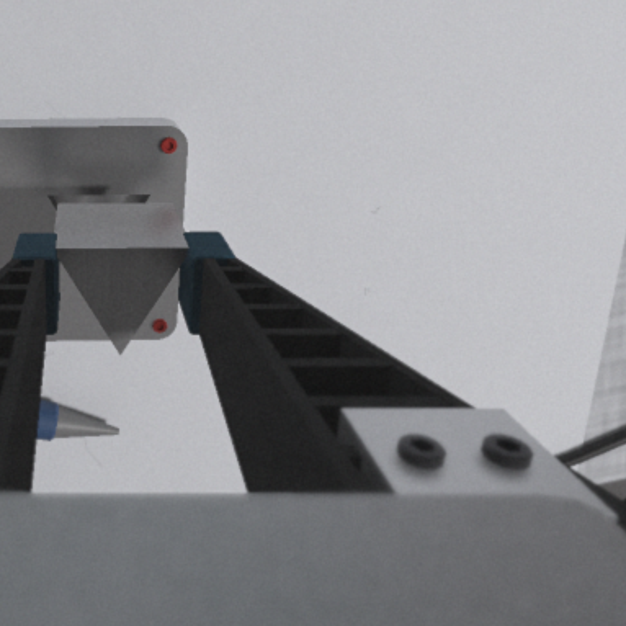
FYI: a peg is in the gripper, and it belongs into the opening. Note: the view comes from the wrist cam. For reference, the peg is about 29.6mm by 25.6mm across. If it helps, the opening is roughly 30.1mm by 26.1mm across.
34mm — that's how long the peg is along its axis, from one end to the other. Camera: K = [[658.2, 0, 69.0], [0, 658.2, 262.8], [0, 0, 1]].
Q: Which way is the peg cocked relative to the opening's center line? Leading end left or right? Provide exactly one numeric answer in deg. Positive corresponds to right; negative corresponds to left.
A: +1
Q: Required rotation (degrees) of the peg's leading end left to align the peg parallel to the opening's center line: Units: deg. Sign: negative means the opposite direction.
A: +1
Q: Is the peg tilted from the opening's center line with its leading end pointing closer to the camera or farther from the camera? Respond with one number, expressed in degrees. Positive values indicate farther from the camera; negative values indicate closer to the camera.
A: +3
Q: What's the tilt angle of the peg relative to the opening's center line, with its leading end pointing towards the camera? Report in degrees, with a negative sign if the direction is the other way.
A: -3
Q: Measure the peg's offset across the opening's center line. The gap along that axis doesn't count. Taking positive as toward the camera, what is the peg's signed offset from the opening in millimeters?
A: +4.0 mm
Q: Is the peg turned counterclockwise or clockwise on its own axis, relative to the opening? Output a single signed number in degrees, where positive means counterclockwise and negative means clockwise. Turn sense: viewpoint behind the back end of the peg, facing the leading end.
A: 0
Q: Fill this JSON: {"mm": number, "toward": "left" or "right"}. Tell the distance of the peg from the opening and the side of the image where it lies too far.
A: {"mm": 3.8, "toward": "right"}
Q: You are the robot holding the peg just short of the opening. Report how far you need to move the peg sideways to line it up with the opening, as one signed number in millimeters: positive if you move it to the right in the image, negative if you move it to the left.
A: -3.8 mm
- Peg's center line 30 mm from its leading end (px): (120, 277)
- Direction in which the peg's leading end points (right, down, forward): [0.02, -0.36, 0.93]
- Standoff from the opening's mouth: 20.9 mm
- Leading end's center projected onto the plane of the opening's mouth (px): (109, 208)
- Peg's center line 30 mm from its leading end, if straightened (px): (123, 284)
